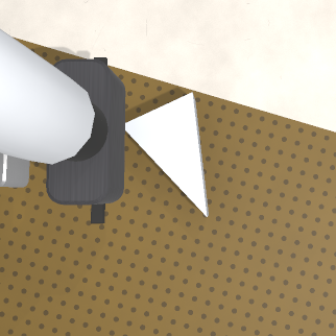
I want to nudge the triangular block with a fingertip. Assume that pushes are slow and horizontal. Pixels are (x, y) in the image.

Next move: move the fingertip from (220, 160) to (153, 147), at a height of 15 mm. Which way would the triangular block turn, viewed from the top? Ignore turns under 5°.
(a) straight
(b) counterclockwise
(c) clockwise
c
